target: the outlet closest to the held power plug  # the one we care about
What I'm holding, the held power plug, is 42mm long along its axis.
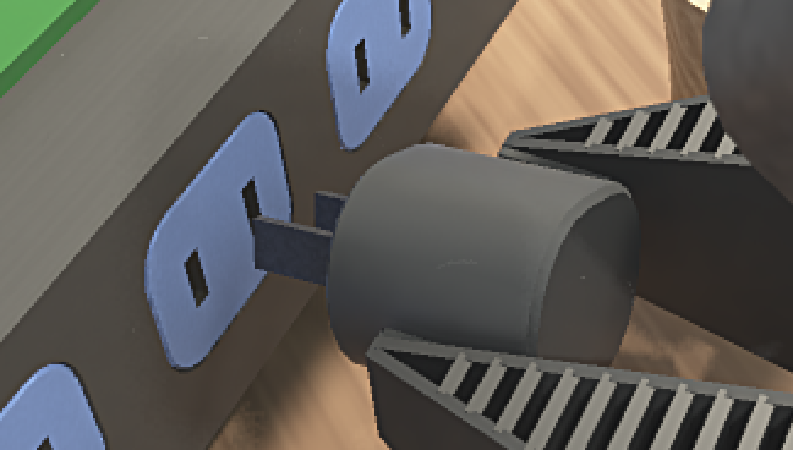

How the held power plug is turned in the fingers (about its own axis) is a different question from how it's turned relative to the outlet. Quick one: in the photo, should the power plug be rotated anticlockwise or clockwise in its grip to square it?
It should be rotated anticlockwise in its grip.
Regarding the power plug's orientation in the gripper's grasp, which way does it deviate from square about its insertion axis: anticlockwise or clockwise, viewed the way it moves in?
Clockwise
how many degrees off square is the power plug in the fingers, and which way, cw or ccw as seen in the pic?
25.4° cw
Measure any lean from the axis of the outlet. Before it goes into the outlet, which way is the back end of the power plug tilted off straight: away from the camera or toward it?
The back end is tilted 7.7° toward the camera.
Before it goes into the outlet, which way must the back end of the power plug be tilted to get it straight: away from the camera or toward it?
The back end must be tilted 7.7° away from the camera.
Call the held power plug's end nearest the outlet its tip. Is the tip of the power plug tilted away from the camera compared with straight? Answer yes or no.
yes
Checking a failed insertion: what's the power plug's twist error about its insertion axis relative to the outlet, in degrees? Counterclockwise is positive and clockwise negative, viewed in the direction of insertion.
-25.2°
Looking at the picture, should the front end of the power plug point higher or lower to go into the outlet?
higher
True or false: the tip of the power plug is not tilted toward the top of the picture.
True
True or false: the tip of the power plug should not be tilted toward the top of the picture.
False
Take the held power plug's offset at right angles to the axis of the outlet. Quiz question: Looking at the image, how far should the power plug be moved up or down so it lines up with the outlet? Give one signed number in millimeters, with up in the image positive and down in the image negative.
-3.8 mm
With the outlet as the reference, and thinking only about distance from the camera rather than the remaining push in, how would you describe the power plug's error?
Further from the camera than the target
